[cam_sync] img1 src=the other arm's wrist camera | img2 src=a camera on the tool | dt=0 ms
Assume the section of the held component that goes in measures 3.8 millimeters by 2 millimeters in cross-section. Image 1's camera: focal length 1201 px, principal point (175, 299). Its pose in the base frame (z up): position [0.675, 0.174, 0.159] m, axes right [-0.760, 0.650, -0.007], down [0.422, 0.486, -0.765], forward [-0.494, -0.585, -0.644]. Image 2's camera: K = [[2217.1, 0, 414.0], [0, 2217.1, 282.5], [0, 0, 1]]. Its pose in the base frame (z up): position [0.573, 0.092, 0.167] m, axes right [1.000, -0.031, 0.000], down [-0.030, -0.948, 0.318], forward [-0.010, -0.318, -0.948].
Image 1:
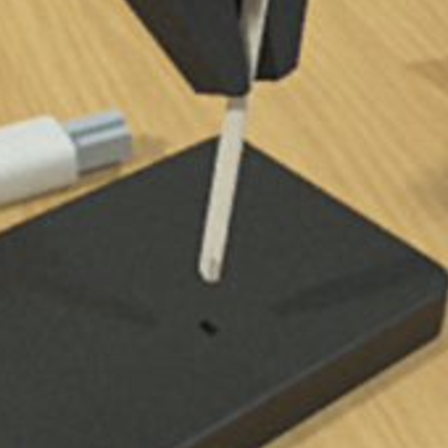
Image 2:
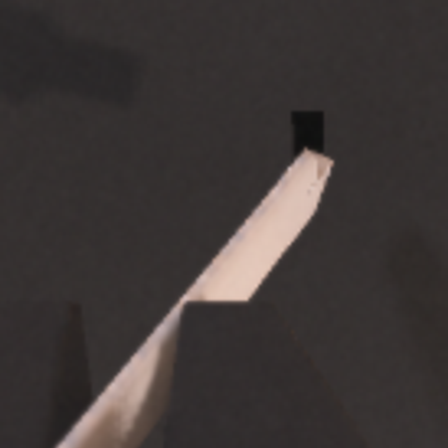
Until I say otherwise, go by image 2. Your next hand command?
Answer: Swing the held component's back end 9.3 degrees to the right, pivoting on its tip. Twist it 20.4 degrees anticlockwise, as seen from its back end. Shift the held component 1 mm to the left and 1 mm toward the bottom of the picture. Then slide it straight in.

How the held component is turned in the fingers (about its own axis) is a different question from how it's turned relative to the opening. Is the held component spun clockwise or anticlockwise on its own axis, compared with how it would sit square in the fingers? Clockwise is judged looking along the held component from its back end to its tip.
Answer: clockwise
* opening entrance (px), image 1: (208, 327)
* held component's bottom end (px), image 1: (208, 275)
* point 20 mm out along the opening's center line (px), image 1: (209, 241)
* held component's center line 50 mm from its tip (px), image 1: (254, 3)
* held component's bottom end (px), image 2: (310, 179)
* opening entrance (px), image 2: (307, 139)
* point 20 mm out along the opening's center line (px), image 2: (293, 220)
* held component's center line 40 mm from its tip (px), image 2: (143, 392)
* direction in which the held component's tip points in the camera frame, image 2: [0.16, -0.31, 0.94]
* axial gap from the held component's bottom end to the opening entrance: 13 mm
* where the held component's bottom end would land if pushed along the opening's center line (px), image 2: (318, 129)
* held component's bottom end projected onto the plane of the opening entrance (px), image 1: (207, 331)

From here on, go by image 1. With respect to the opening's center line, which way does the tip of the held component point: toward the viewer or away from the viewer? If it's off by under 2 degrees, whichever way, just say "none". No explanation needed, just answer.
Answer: toward

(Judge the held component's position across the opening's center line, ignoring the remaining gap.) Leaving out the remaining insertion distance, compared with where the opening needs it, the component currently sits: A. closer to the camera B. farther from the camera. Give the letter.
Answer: A

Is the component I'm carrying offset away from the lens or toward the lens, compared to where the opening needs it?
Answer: It's offset toward the lens.
